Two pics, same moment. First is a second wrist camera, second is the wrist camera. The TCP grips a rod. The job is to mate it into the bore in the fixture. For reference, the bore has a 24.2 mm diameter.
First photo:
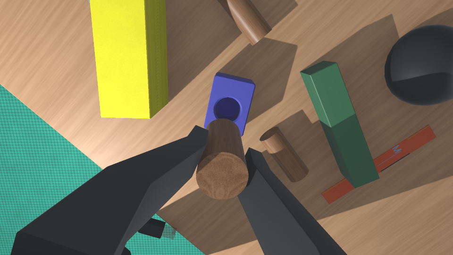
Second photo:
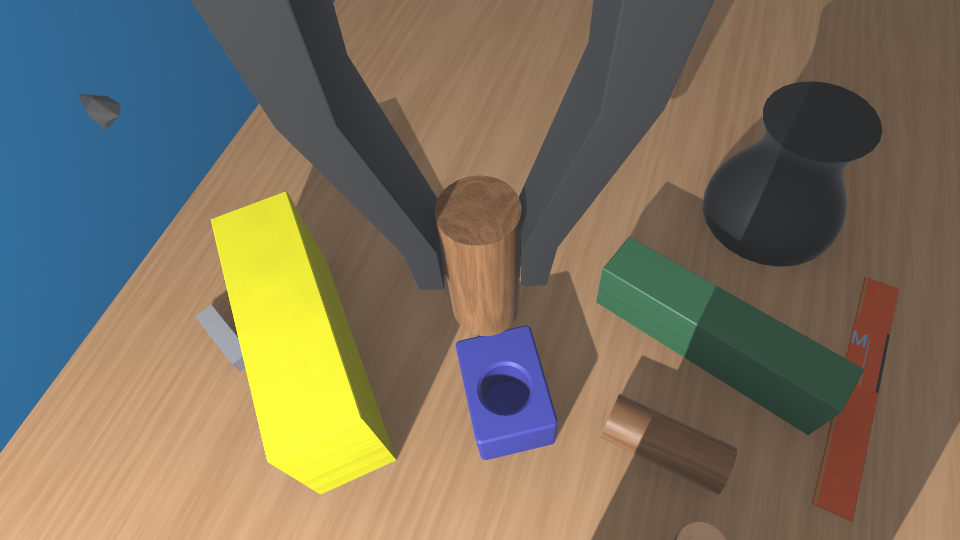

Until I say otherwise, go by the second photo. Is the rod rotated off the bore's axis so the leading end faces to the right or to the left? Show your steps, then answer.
Leading end at x=485, y=305
50 mm back along its center line: x=479, y=225
If it were straight, that would be at x=474, y=224
The difference has a component of 5.1 px to the right
At about 3.51 px/mm, that's 5.1 / 3.51 = 1.5 mm
Its rear end leans asin(1.5 / 50) = 2° that way, so its leading end points to the left
So: left

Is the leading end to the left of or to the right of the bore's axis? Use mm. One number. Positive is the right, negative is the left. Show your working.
Leading end at x=485, y=305, bore at x=505, y=387
Gap along the axis ≈ 86.1 mm
Pushed straight in, it lands at x=498, y=388
Its miss has a component of 7.1 px to the left
Scale that way ≈ 2.08 px/mm
Offset = 7.1 / 2.08 = 3.4 mm
So: -3.4
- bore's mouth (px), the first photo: x=227, y=110
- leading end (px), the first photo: x=222, y=136
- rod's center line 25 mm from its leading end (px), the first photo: x=222, y=150
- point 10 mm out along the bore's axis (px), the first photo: x=227, y=112
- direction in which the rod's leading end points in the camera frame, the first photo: [-0.01, -0.29, 0.96]
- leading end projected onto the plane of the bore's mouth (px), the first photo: x=224, y=108
